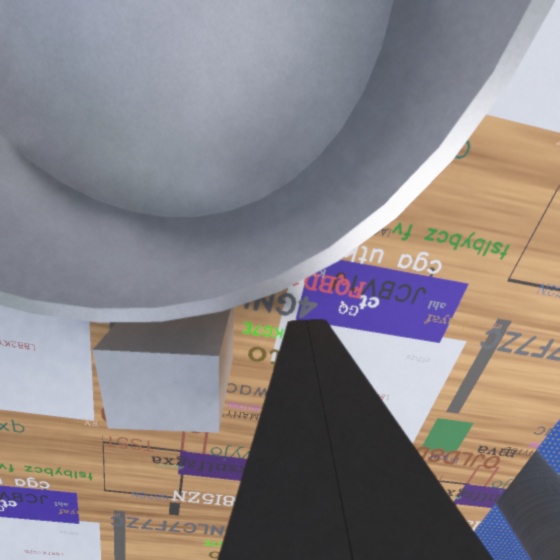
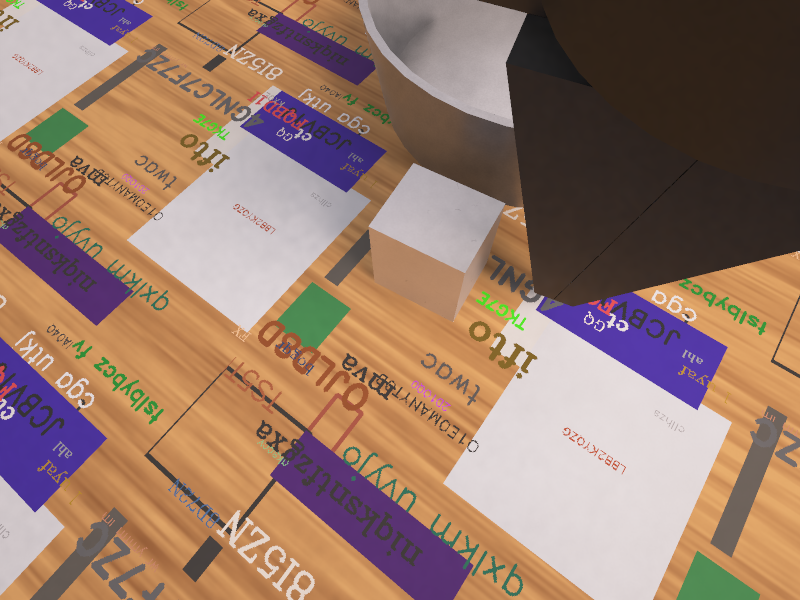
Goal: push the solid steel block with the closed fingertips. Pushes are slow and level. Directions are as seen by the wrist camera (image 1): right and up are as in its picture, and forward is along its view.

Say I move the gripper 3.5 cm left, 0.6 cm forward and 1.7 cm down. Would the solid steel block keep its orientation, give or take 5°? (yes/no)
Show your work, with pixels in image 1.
The push goes from [306, 326] to [218, 365].
In image 1, it goes mostly left.
The center of mass is at [178, 353]. Projected to the push's height, it's at [184, 341].
The push's line passes below the center of mass.
Pushing left, below the center of mass, turns it clockwise.
Answer: no

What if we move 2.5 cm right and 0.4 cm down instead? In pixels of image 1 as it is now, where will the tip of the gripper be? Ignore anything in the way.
[371, 336]

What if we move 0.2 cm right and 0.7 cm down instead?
[310, 343]

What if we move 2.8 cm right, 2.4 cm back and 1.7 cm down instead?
[406, 395]

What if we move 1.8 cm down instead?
[306, 374]
